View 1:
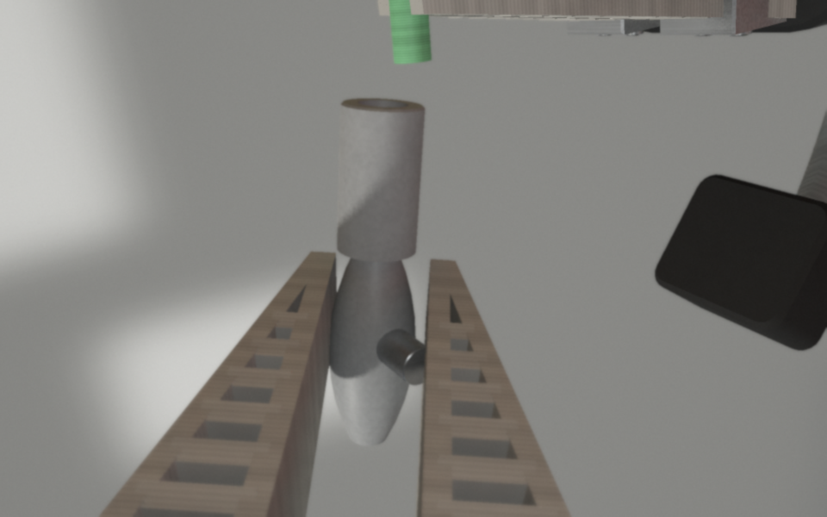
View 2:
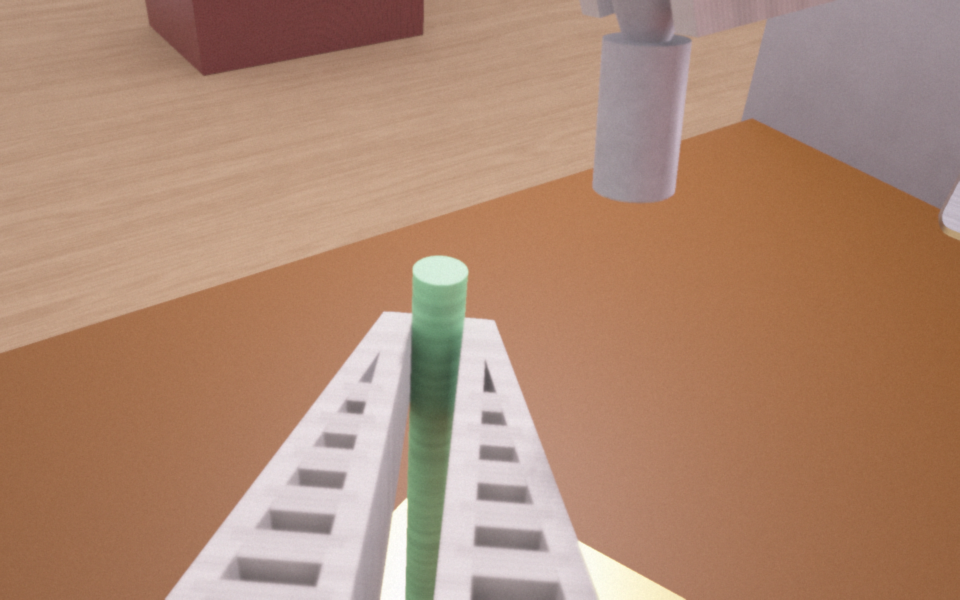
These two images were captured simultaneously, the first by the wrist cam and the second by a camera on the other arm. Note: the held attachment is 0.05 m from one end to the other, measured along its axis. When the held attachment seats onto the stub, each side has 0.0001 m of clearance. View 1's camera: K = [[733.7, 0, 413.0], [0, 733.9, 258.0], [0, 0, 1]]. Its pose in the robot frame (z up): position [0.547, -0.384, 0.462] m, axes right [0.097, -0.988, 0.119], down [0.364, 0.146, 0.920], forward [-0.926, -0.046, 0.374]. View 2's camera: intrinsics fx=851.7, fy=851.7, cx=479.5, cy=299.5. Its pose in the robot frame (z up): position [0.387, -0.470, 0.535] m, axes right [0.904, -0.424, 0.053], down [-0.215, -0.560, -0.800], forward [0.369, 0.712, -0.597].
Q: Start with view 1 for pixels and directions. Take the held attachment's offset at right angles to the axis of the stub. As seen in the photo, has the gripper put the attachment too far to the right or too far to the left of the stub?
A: It has put it too far to the left.
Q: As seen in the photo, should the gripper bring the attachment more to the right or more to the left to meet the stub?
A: It should bring it more to the right.
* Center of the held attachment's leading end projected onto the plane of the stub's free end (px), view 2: (630, 204)
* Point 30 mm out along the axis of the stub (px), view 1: (426, 230)
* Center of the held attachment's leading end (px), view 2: (633, 190)
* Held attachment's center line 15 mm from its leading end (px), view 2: (643, 77)
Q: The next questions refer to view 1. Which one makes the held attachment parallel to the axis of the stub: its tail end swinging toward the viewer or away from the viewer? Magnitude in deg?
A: 1° away
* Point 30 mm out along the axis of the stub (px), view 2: (452, 7)
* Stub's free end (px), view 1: (412, 61)
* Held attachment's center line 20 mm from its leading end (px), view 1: (376, 249)
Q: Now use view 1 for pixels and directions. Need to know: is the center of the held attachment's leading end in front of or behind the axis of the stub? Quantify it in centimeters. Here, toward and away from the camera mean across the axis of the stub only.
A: 3.2 cm in front
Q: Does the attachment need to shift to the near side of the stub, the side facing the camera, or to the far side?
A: far
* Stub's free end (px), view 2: (440, 270)
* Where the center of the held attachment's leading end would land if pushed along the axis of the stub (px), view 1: (381, 86)
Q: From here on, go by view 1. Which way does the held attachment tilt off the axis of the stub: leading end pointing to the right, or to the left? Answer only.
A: Right
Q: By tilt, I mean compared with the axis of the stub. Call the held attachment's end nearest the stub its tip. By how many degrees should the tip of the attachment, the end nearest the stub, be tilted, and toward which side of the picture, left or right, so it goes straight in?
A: 8° to the left
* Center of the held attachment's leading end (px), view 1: (383, 103)
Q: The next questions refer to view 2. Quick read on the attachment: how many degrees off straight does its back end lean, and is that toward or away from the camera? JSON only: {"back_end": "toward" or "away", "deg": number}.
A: {"back_end": "away", "deg": 7}
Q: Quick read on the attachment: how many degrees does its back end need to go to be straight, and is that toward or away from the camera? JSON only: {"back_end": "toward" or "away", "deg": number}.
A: {"back_end": "toward", "deg": 7}
